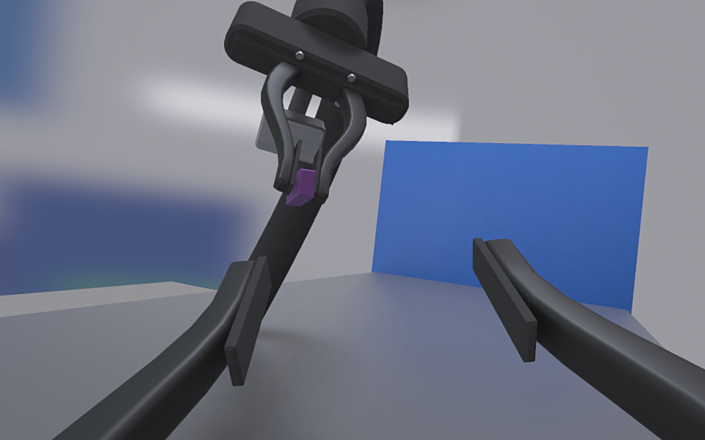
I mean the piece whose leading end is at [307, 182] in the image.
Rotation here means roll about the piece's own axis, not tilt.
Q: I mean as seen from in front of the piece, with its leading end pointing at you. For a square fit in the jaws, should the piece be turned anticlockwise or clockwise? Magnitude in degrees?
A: 12° clockwise

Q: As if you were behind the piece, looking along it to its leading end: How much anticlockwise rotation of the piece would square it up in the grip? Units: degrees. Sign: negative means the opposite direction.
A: 12
